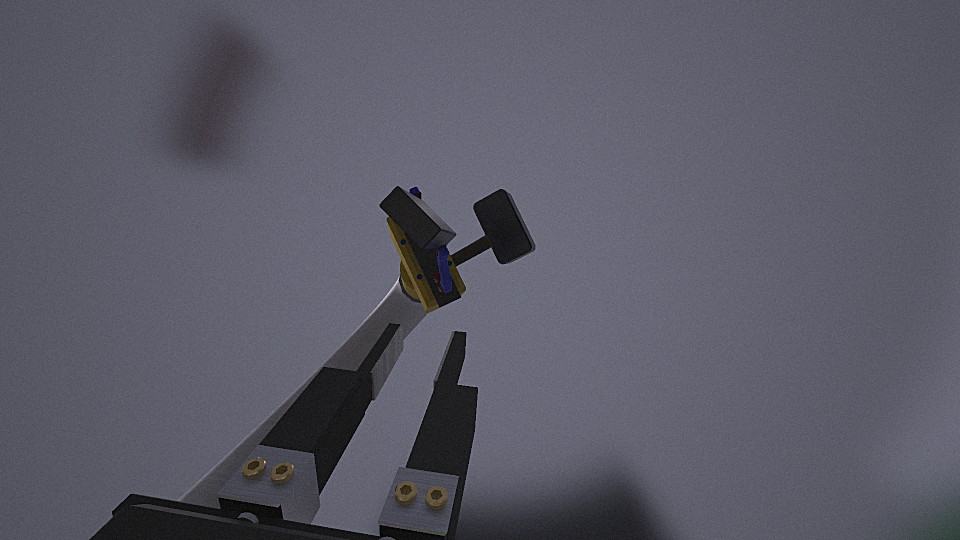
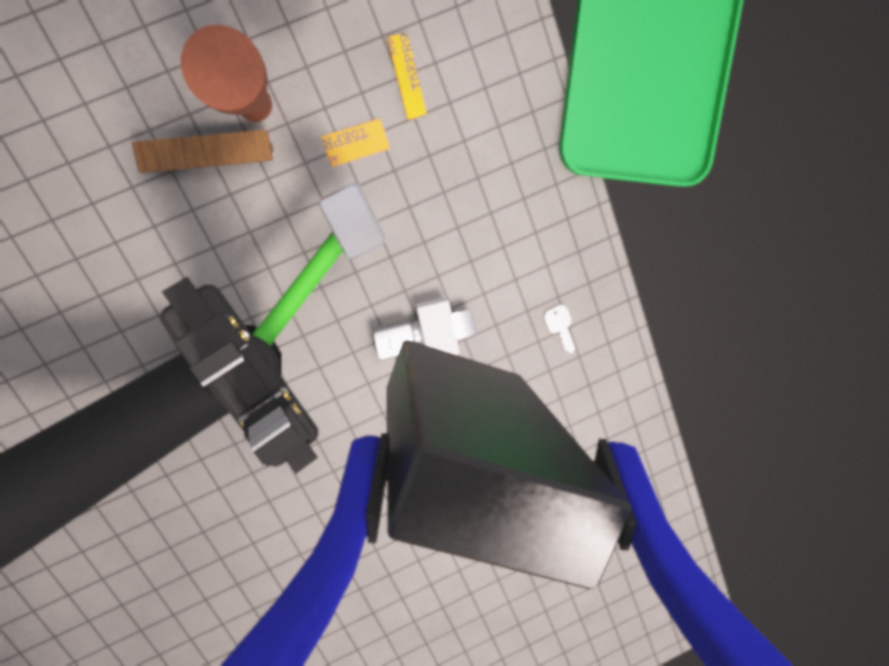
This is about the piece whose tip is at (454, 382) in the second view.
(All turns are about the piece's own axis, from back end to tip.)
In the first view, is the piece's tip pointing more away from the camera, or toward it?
toward

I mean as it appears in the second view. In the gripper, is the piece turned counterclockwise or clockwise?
clockwise
